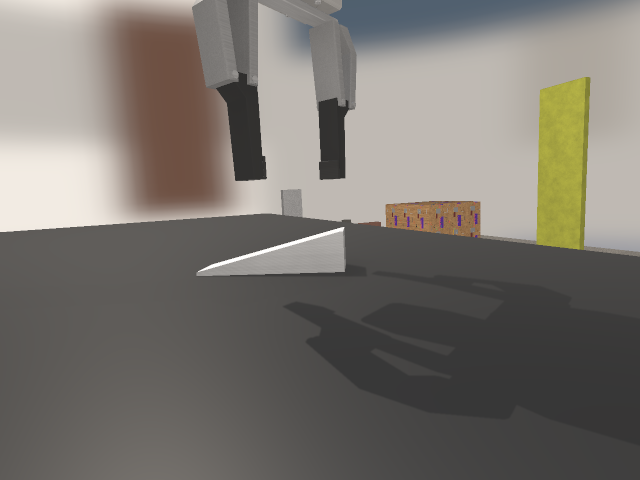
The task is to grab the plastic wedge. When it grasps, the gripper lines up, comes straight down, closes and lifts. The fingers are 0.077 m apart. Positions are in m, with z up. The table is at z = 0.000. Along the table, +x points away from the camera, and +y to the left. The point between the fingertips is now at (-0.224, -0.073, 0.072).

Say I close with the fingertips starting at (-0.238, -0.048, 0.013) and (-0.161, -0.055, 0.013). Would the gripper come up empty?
No.
